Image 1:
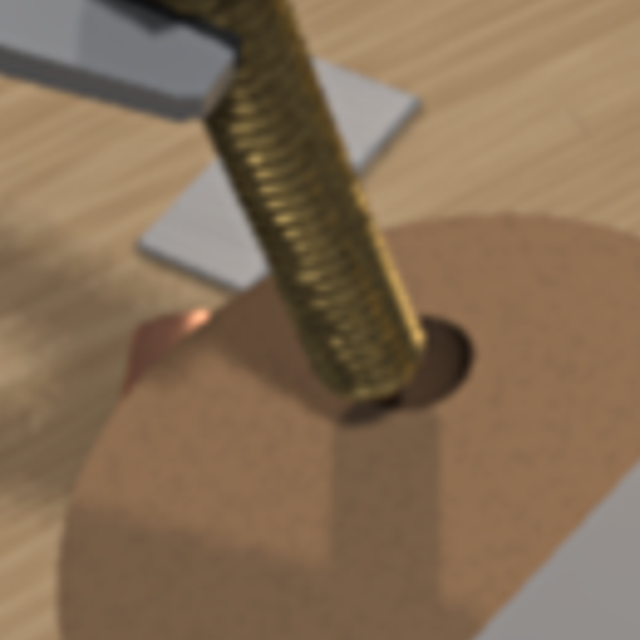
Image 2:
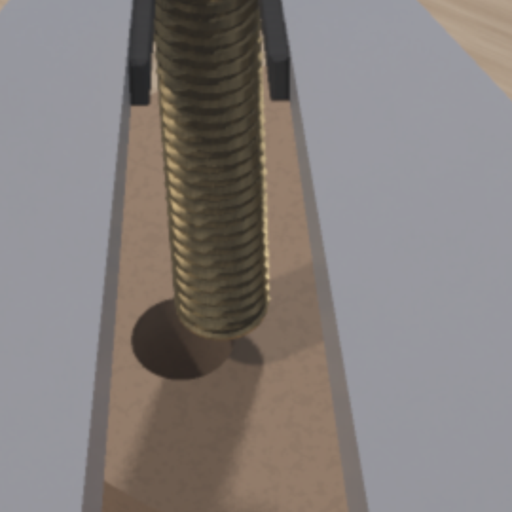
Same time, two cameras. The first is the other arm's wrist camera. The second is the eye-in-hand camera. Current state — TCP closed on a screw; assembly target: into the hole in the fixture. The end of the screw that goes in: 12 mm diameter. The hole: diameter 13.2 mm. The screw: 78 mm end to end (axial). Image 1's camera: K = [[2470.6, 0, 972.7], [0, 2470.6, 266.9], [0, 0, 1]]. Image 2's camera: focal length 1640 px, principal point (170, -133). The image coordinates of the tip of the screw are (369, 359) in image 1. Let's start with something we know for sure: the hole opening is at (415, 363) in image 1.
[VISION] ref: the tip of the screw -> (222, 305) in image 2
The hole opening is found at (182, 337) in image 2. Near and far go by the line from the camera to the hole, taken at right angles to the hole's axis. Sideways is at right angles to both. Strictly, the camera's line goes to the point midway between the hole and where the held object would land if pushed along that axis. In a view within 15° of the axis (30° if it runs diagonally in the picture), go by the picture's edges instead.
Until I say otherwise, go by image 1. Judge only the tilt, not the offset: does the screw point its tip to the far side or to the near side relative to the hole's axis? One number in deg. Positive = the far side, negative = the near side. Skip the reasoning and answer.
0.0

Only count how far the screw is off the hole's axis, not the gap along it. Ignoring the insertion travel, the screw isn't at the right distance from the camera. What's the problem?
It's too close to the camera.

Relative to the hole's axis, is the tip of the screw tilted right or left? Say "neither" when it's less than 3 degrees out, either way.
neither

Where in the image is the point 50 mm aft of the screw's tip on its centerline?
(233, 35)

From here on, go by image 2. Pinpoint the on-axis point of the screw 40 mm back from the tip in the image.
(209, 62)

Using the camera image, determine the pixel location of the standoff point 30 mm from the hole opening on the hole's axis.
(169, 168)

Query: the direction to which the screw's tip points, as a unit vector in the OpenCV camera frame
[0.05, 0.82, 0.57]

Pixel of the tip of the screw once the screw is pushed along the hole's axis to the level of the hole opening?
(224, 342)

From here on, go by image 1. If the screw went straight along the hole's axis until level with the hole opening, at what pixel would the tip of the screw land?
(385, 397)

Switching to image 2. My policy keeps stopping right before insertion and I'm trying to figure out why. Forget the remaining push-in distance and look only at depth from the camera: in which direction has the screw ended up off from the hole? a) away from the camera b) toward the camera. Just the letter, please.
b

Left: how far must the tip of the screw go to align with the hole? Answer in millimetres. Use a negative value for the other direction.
5

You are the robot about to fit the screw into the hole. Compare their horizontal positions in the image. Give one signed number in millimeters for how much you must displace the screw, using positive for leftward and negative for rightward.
+5 mm
